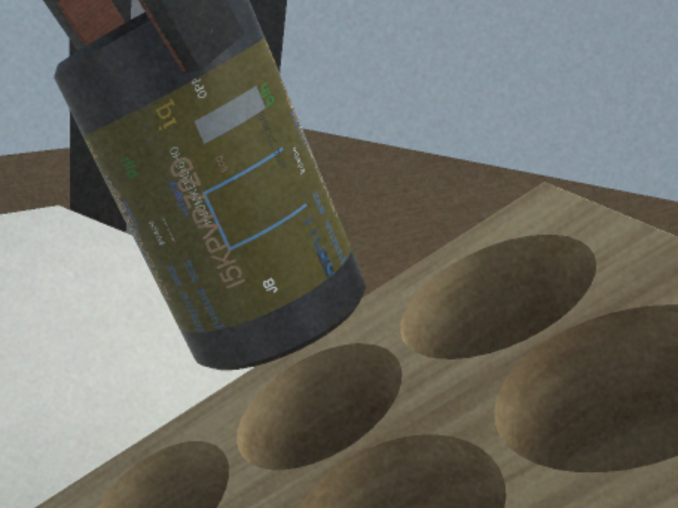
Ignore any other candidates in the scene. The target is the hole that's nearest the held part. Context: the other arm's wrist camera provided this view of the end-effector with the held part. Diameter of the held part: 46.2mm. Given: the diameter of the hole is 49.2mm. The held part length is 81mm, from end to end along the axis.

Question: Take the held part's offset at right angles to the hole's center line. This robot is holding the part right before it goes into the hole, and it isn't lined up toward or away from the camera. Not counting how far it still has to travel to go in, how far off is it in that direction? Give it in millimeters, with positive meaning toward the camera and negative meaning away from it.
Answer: +5 mm
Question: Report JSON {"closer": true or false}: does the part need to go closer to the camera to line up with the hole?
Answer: {"closer": false}
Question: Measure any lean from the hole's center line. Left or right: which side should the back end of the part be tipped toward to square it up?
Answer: Left
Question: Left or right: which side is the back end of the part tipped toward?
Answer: Right
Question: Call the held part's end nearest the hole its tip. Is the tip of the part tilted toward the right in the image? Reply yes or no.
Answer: no
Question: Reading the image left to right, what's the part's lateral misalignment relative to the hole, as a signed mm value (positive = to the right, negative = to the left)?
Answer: +3 mm
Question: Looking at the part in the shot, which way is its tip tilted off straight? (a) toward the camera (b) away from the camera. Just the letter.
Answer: a
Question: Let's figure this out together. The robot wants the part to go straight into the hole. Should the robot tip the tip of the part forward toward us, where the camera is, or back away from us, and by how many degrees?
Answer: Back away from us, 8 degrees.
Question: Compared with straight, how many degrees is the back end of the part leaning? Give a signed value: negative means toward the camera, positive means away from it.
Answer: +8°
